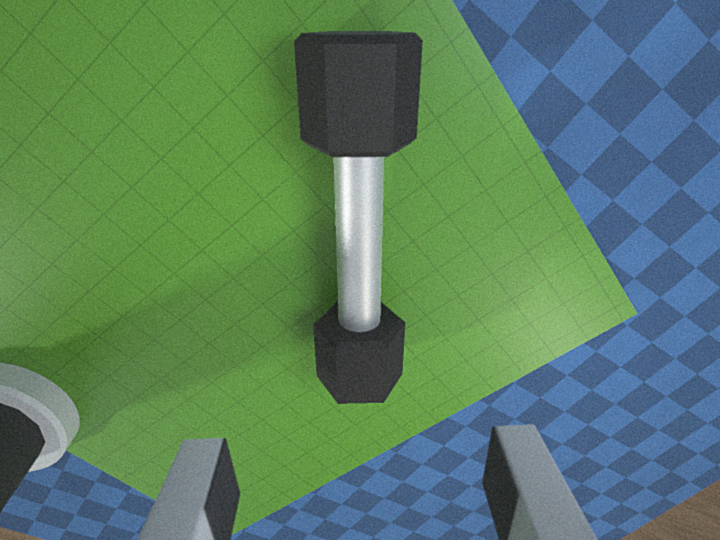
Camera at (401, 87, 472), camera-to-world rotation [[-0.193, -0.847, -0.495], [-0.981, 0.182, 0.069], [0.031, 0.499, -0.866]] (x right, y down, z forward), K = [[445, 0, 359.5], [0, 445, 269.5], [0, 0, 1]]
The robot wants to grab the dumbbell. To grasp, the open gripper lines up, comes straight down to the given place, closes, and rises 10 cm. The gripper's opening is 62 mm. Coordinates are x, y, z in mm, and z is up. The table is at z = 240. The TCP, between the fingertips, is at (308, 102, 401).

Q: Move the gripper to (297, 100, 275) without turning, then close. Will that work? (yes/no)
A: no
